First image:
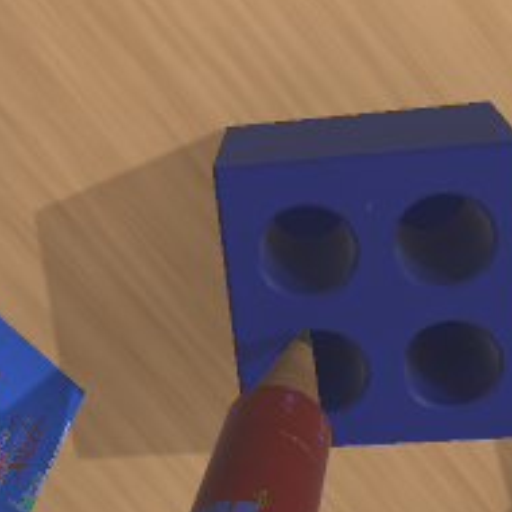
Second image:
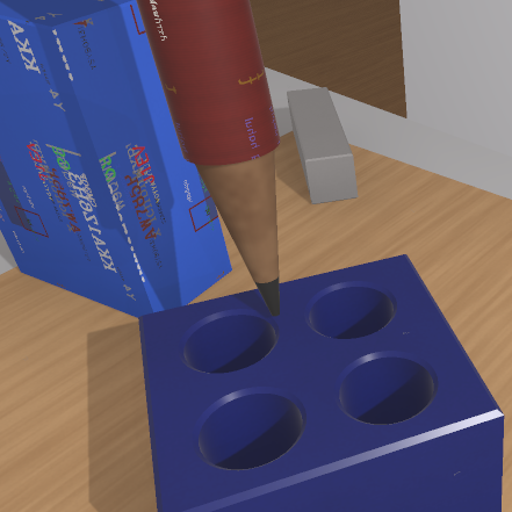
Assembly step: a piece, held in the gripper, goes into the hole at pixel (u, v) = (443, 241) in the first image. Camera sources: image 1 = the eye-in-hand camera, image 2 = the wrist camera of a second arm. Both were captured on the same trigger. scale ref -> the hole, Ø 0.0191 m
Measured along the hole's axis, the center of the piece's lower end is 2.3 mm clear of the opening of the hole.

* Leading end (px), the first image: (304, 332)
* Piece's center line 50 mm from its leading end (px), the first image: (267, 469)
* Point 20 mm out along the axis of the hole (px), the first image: (457, 278)
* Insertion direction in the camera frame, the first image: [0.12, -0.28, 0.95]
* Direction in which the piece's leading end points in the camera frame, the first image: [0.22, -0.30, 0.93]
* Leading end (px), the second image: (275, 314)
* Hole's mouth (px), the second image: (386, 385)
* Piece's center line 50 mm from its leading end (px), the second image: (217, 90)
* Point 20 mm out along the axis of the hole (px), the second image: (378, 309)
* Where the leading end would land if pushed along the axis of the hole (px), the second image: (277, 321)
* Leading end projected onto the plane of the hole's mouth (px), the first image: (305, 327)
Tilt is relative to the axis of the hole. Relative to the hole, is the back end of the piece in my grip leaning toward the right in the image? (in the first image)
No
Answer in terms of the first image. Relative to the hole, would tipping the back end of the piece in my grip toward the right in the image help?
Yes
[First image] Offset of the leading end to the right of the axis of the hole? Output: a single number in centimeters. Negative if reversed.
-2.97
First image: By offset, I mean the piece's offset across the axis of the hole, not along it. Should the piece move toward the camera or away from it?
toward
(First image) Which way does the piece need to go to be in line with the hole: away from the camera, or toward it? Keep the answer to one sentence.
It needs to go toward the camera.
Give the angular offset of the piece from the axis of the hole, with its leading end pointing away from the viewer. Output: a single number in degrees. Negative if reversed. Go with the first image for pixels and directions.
-1
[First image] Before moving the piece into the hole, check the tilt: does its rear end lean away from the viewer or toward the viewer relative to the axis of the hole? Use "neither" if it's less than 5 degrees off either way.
neither
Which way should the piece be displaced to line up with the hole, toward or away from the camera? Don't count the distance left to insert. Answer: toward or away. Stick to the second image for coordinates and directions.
toward
